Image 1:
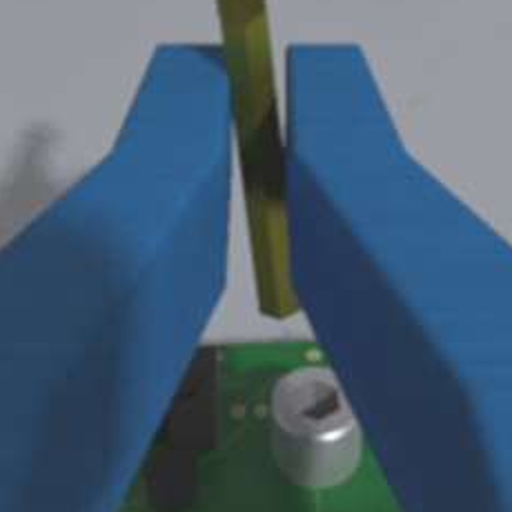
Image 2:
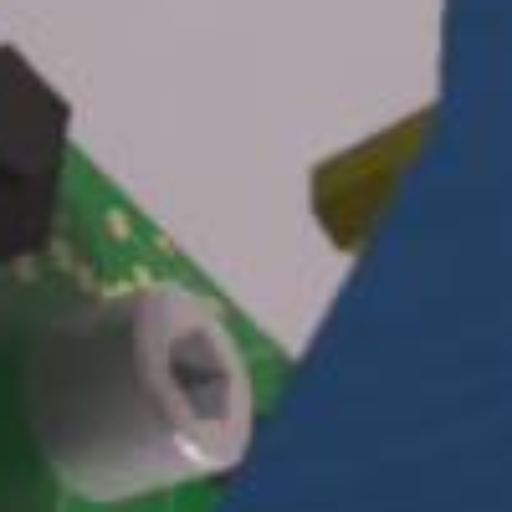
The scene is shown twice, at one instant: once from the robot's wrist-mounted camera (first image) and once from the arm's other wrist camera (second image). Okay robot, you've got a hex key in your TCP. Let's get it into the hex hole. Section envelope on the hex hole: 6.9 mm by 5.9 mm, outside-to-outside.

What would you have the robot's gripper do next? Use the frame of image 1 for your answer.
Swing the hex key's rear end 5 degrees right and 3 degrees towards the camera, pivoting on its tip. Shift the hex key 4.5 mm right and 3.8 mm towards the camera. Then push it straight in.
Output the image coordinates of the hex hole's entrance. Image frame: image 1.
(316,399)
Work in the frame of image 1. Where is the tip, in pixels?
(280,306)
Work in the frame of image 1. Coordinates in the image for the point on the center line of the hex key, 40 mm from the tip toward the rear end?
(243,14)
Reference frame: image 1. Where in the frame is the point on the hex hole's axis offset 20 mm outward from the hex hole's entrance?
(316,273)
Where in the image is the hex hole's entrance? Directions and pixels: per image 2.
(199,372)
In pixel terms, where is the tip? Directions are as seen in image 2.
(334,215)
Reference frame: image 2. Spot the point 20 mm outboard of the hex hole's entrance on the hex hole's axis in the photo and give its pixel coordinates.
(509,261)
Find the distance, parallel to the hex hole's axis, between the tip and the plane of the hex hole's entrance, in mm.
11.5 mm
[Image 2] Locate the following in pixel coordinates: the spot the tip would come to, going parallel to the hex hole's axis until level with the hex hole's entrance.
(163,279)
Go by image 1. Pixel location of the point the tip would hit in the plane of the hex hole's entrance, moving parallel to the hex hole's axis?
(281,376)
